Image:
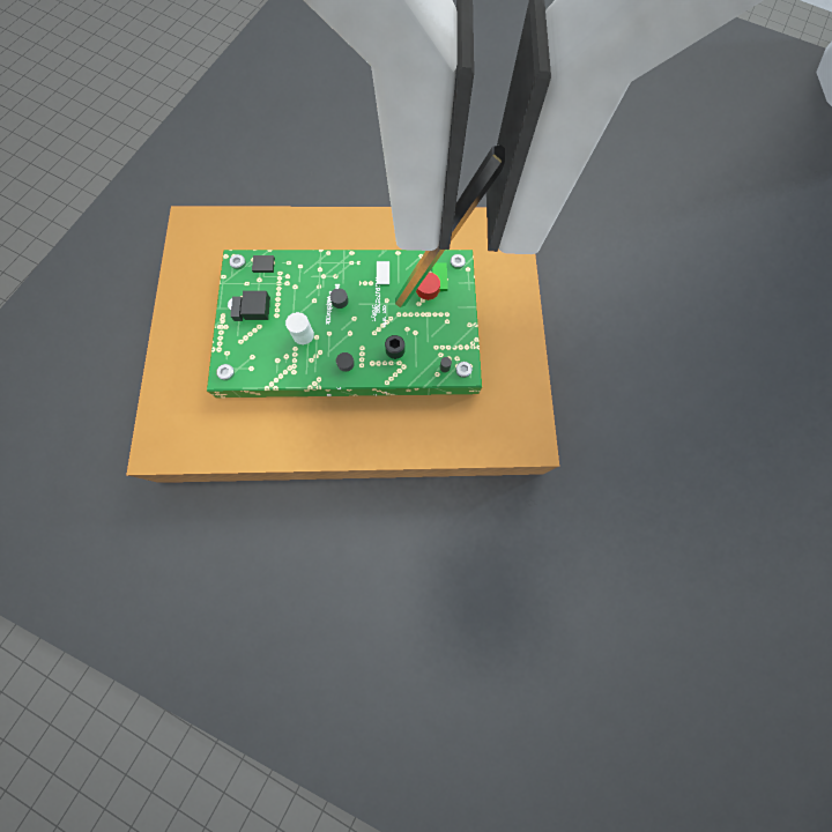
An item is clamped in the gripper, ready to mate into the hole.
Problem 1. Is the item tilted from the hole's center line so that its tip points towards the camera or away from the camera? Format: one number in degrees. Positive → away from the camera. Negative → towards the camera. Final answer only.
6
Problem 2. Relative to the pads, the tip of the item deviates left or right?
left
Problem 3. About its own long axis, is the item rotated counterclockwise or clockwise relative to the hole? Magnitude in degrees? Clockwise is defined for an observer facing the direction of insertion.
Can't tell exactly from this view: probably between 10 degrees clockwise and 19 degrees counterclockwise. I'd look again from closer, or from another side.
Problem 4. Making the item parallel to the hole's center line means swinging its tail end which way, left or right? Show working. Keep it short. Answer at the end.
Tip at [400, 302]
50 mm back along its center line: [501, 153]
If it were straight, that would be at [392, 109]
The difference has a component of 106.9 px right
At about 7.01 px/mm, that's 106.9 / 7.01 = 15.2 mm
Its tail end leans asin(15.2 / 50) = 18° that way, so its tip points left
Answer: left
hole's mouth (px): [394, 343]
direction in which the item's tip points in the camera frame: [-0.34, 0.18, 0.92]
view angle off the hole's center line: 26 degrees
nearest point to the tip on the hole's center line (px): [392, 305]
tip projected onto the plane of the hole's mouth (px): [401, 341]
